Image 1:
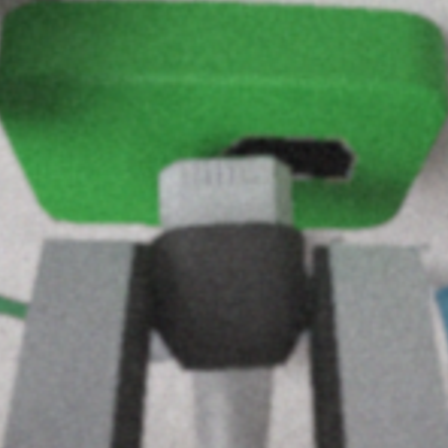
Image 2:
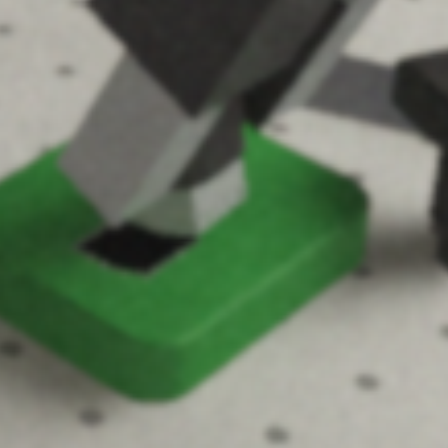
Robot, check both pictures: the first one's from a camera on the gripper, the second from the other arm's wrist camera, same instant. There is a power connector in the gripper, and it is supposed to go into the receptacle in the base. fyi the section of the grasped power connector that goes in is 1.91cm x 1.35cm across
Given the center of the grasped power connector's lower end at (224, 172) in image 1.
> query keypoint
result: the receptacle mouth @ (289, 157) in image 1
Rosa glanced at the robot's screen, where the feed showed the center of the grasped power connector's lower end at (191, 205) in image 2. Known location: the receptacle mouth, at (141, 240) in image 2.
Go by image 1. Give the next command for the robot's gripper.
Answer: Swing the power connector's back end 4° left and 9° closer to the camera, pivoting on its tip. Shift the power connector 10 mm right and 3 mm farther from the camera. Then slide it straight in.
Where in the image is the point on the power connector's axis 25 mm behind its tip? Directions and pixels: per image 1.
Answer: (232, 339)
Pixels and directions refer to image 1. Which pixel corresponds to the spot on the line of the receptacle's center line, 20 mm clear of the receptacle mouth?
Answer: (289, 281)
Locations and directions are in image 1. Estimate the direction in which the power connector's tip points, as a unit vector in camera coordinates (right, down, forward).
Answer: [-0.06, -0.99, 0.09]
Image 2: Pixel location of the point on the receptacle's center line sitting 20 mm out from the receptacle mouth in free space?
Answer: (148, 146)
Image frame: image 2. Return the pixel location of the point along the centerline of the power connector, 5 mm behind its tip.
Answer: (189, 181)
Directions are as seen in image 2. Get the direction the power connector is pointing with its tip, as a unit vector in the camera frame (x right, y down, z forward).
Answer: [0.13, 0.87, 0.47]
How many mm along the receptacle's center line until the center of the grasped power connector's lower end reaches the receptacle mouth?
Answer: 4 mm
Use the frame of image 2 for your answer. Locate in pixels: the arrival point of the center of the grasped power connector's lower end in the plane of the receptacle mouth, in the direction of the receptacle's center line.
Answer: (190, 223)
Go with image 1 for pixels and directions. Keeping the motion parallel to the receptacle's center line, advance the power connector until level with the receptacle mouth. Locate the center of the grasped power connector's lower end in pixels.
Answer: (225, 147)
